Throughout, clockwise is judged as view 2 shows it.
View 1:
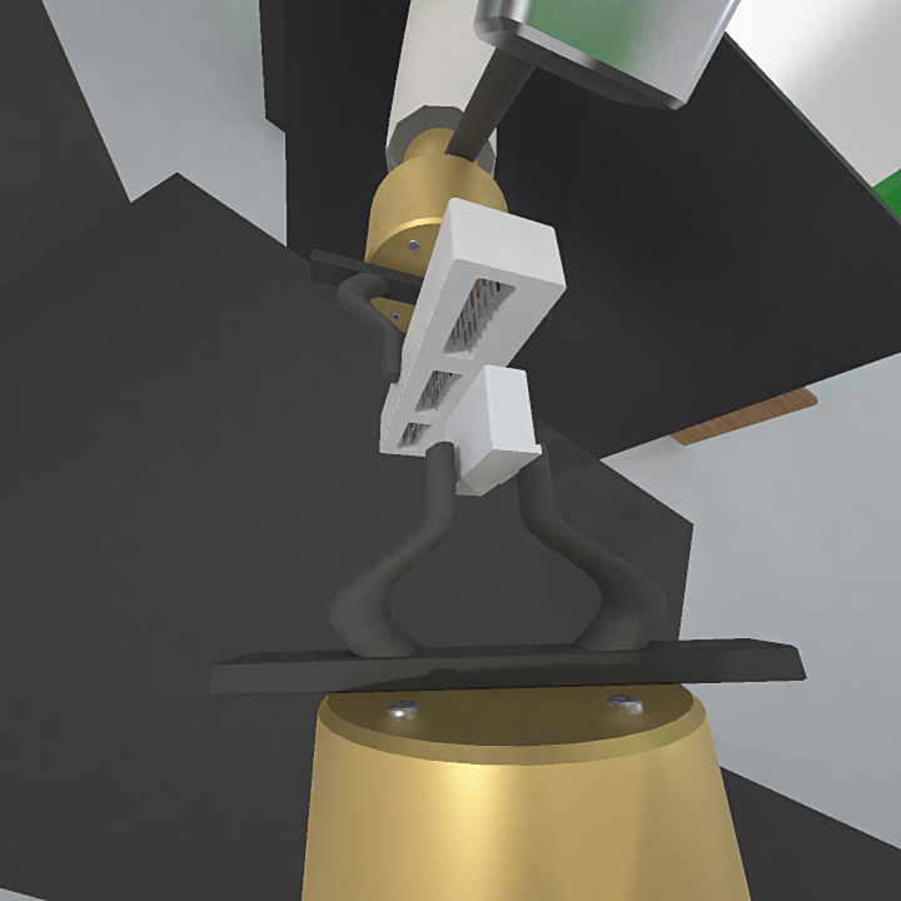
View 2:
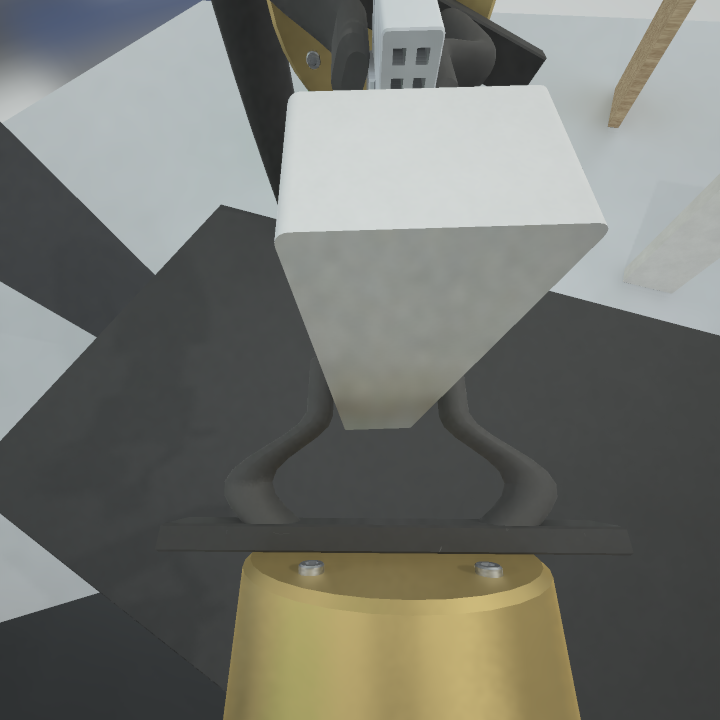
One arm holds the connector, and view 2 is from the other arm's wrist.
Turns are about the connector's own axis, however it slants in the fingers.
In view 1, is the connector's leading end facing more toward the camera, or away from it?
Away
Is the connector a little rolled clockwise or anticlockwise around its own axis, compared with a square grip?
Anticlockwise
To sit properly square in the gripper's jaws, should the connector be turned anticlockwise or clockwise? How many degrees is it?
19.8° clockwise
